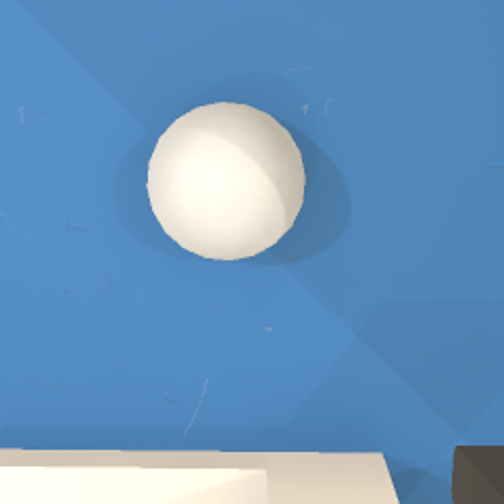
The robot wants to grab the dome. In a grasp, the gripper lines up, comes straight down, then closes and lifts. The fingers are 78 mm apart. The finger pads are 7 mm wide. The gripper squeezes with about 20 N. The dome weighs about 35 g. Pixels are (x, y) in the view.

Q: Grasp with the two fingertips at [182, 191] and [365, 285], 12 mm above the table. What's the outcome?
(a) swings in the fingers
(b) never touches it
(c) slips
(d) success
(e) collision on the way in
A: e
